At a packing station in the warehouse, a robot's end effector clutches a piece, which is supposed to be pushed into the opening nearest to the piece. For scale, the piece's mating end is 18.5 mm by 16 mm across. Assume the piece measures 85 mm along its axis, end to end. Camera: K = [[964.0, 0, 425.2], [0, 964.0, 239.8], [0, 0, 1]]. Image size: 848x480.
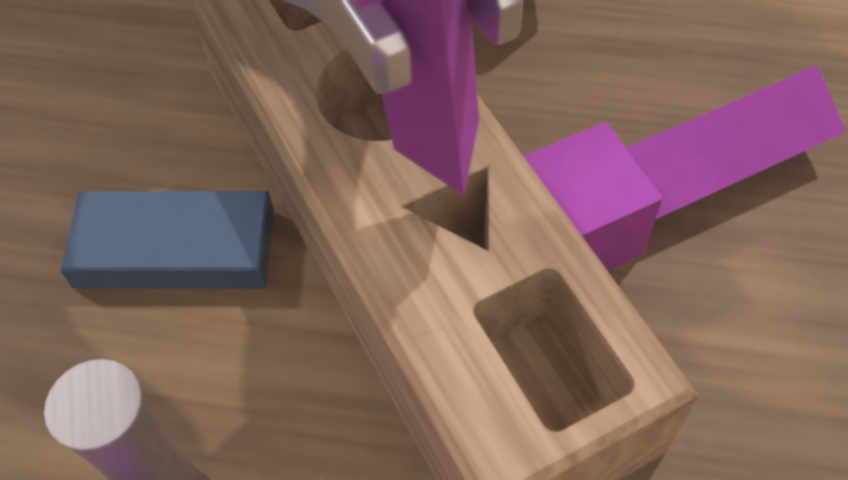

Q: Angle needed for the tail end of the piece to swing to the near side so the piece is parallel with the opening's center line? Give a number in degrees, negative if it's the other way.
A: -1
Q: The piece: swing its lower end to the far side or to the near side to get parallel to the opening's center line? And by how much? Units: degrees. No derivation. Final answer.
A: 1° to the near side
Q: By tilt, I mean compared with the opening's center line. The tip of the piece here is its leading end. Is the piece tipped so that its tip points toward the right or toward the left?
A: Its tip points toward the right.
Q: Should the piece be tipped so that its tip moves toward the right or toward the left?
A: Its tip should move toward the left.
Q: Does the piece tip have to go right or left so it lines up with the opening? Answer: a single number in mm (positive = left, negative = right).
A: -3
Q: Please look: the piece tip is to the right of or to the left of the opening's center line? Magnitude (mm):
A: 3 mm left
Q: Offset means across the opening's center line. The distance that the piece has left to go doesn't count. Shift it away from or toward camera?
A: Toward
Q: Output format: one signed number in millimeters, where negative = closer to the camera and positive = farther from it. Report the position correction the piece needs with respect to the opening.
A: -1
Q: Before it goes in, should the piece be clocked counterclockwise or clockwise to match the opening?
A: counterclockwise
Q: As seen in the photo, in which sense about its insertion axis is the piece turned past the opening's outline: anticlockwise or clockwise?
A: clockwise
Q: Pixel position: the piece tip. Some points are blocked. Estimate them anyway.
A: (446, 158)
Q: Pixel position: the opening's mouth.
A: (459, 206)
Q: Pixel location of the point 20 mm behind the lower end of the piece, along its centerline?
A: (437, 95)
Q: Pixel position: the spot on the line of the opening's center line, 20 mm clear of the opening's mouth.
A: (459, 151)
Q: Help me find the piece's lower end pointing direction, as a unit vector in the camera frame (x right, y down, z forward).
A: [0.10, 0.50, 0.86]
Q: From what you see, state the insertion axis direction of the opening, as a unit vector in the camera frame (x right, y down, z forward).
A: [0.02, 0.52, 0.85]
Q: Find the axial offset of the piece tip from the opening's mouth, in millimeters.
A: 16
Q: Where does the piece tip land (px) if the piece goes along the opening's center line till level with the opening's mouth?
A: (446, 202)
